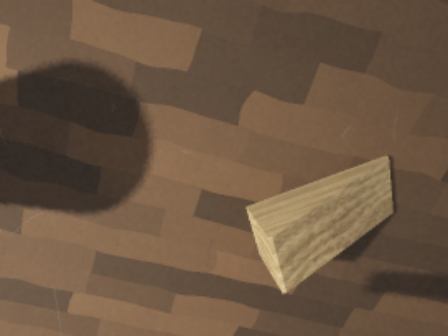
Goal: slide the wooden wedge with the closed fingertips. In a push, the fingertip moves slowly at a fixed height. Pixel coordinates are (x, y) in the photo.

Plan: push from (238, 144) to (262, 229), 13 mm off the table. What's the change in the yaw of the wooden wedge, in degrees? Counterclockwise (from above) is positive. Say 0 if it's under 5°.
24
